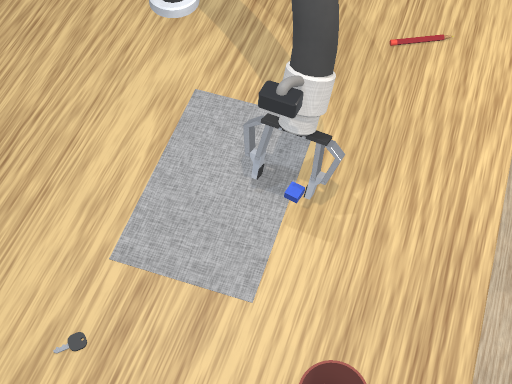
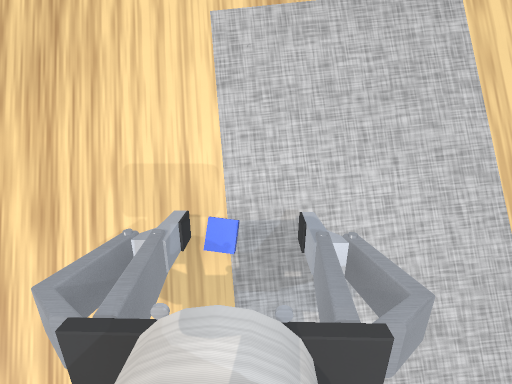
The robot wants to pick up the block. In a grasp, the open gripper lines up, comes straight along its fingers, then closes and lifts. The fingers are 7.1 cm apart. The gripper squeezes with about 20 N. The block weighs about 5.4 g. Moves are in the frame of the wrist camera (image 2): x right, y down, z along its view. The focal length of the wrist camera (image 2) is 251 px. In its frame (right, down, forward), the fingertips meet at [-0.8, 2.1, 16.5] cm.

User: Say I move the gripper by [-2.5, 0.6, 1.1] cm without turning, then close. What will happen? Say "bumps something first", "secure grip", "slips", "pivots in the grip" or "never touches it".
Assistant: secure grip

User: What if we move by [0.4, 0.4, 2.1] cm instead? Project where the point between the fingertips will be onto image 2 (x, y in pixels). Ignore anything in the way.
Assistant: [250, 226]

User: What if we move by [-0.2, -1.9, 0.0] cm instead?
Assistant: [240, 195]

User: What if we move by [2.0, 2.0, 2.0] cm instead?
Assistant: [273, 247]

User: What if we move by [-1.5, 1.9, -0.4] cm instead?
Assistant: [220, 255]
